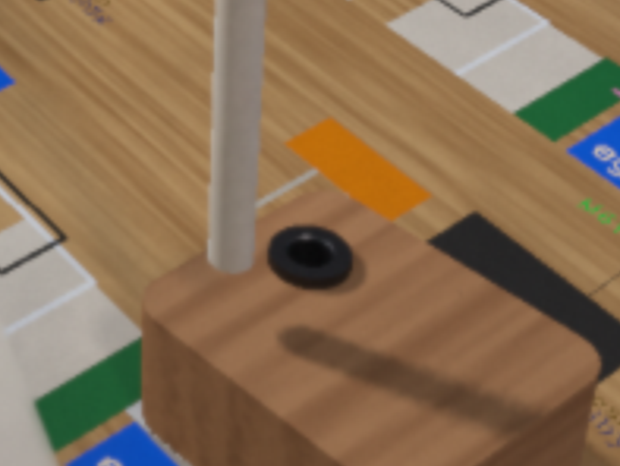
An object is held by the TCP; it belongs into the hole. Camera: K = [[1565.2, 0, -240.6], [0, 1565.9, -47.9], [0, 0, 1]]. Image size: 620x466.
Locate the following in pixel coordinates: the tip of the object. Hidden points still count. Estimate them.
x=230, y=258

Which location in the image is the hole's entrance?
x=310, y=251

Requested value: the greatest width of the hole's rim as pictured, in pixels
46

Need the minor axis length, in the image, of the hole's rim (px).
28

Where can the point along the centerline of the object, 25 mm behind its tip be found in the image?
x=234, y=150

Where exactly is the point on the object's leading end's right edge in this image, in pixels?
x=253, y=260

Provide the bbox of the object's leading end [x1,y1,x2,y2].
[208, 243, 253, 273]

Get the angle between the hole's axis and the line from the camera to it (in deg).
49

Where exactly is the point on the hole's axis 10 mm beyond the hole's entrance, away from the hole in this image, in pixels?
x=313, y=210

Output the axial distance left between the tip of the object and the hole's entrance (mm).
10.8

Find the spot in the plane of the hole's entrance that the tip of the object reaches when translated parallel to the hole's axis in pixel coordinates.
x=229, y=302

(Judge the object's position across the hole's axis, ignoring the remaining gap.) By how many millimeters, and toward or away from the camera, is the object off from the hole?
16.9 mm toward the camera.

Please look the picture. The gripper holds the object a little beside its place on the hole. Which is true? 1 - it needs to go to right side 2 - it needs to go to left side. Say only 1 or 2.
1

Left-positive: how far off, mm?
14.1 mm
